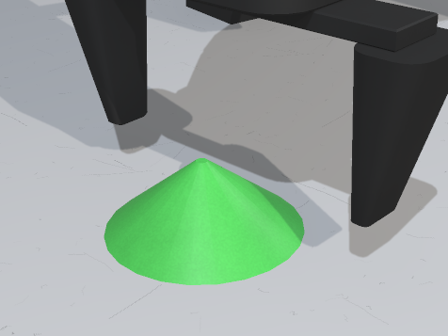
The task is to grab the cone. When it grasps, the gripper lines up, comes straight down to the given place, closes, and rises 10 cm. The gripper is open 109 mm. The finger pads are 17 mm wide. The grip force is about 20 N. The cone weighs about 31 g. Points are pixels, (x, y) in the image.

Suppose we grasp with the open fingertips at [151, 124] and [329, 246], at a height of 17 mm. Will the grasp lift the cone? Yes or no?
No
